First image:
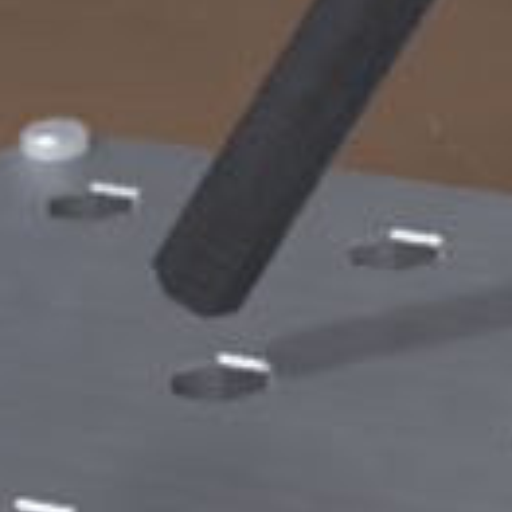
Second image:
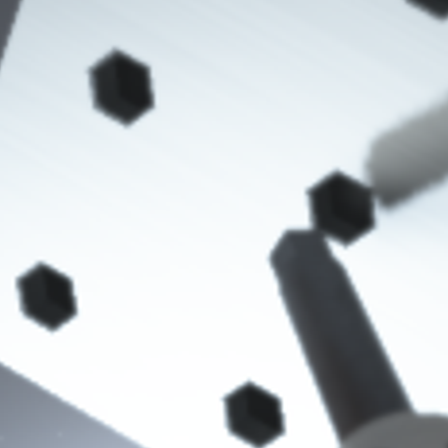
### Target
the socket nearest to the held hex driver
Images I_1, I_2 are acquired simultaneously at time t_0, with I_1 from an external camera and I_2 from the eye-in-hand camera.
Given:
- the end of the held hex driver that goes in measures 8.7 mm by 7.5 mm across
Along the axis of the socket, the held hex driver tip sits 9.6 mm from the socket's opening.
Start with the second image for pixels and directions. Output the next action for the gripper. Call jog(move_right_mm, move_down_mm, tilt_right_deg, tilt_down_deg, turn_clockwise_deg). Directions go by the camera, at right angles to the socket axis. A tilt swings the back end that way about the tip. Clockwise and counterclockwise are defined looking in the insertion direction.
jog(1.6, -3.6, -32, -4, 20)
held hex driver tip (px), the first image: [191, 292]
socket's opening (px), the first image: [219, 378]
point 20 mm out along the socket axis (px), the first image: [208, 163]
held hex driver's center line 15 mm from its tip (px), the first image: [276, 156]
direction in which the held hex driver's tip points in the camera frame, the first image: [-0.50, 0.79, 0.35]
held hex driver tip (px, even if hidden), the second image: [300, 255]
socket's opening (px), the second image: [341, 208]
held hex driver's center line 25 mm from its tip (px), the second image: [335, 332]
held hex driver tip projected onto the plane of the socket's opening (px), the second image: [330, 234]
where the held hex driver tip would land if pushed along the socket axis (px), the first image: [196, 395]
